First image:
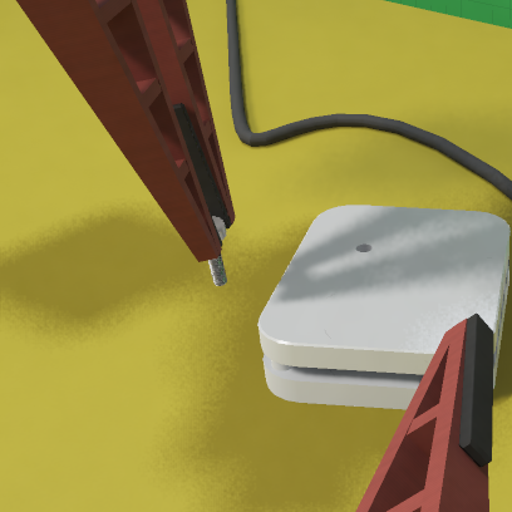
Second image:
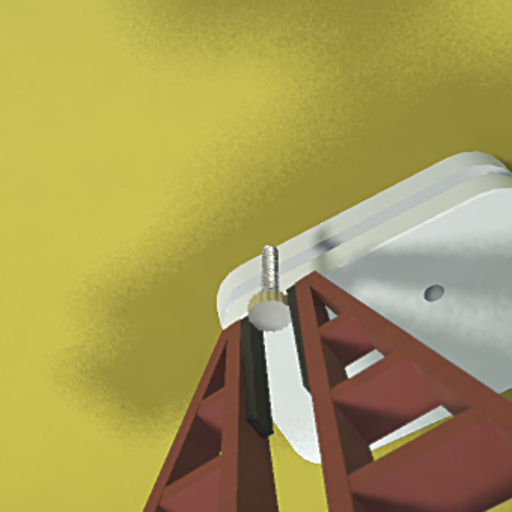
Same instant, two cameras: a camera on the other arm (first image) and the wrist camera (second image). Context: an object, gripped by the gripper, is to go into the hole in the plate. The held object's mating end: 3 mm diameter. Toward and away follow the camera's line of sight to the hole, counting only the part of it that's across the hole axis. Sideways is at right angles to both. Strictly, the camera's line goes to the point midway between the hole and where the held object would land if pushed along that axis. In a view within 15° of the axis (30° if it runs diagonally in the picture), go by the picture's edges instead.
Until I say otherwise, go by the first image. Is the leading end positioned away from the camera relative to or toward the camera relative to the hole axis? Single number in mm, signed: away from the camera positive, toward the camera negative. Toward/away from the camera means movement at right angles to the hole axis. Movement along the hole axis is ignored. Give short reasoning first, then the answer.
The first image: leading end at (220, 281), hole at (364, 248)
The second image: leading end at (270, 251), hole at (433, 293)
Let g be the gap along the axis, d the offset away from the first image's camera, and s the offset to the right in the first image
s ≈ -33.2 mm
In the first image it looks -5.5 mm out along the axis: 0.87 g + 0.48 d + 0.04 s = -5.5
In the second image it looks -20.0 mm across the axis (right is positive): 0.97 d + 0.24 s = -20.0
Solving: g = 2.0 mm, d = -12.4 mm
Answer: -12.4
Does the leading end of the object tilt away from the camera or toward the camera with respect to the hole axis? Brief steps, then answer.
If it were straight, the object would be seen about 60° from end-on
It's seen about 48° from end-on
Its tail end leans 60 - 48 = 12° toward the camera, so its leading end points away from the camera
Answer: away
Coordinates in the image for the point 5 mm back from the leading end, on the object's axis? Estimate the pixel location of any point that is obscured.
(216, 265)
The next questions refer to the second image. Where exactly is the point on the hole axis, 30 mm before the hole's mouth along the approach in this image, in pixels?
(499, 401)
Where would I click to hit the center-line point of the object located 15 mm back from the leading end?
(270, 311)
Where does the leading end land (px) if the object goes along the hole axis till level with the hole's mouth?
(267, 244)
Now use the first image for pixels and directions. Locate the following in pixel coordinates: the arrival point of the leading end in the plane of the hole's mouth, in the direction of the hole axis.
(221, 290)
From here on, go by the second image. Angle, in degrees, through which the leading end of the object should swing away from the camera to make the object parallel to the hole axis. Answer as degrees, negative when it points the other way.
2
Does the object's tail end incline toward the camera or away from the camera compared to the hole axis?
away
